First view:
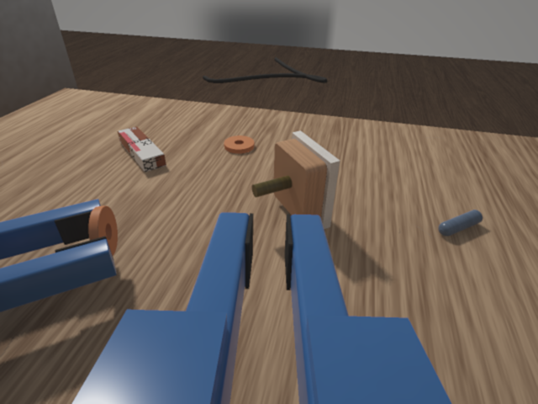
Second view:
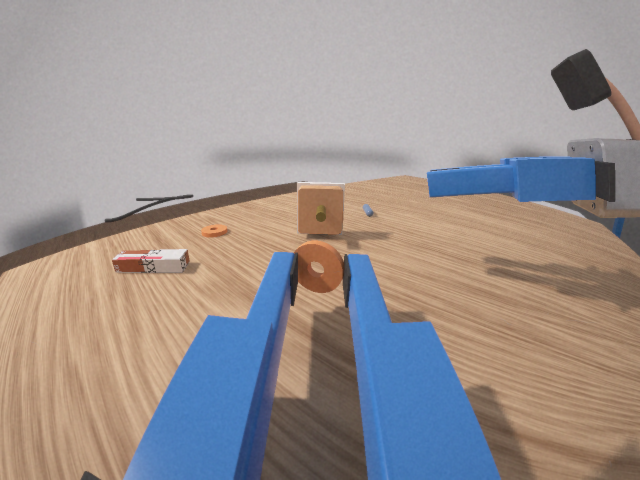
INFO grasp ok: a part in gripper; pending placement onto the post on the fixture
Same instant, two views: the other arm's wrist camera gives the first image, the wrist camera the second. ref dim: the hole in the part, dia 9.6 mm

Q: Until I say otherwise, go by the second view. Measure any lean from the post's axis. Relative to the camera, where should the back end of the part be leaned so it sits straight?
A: Toward the camera
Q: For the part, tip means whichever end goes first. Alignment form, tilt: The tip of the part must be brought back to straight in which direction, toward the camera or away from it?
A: The tip must be brought back 2.8° away from the camera.
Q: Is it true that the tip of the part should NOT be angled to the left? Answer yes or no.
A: no
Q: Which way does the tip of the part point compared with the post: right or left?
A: Right
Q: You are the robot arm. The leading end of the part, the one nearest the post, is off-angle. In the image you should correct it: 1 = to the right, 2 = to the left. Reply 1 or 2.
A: 2
